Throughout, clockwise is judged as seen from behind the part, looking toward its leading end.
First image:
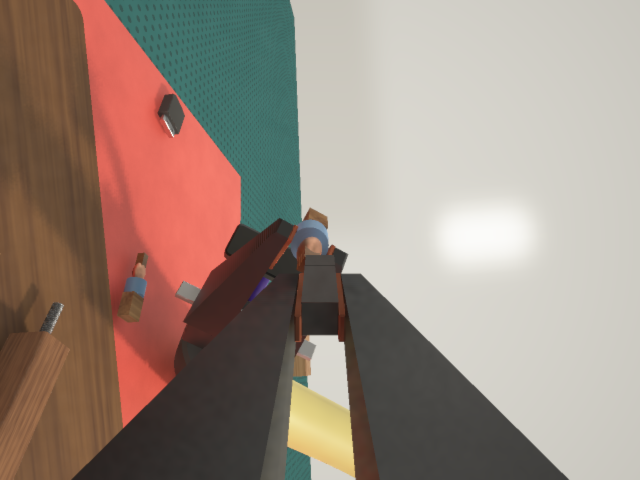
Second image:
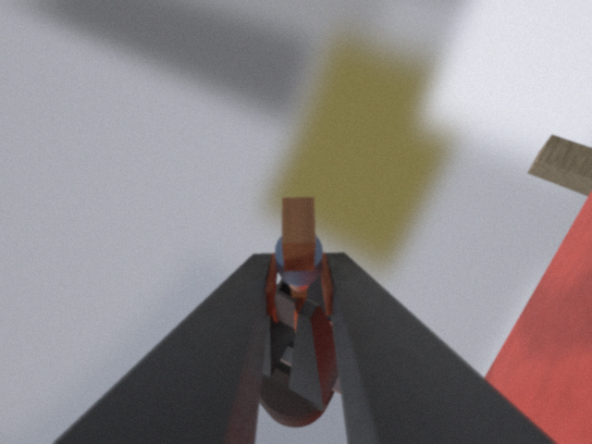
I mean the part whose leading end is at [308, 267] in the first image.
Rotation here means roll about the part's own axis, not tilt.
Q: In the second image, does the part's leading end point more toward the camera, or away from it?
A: away
